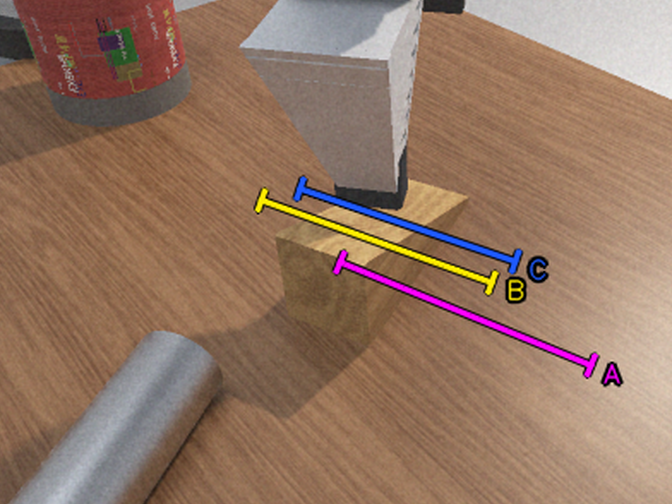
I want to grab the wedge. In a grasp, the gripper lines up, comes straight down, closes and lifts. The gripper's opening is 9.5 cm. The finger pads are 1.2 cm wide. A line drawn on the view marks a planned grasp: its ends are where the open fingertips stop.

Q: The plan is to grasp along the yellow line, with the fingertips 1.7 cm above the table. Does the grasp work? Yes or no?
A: Yes
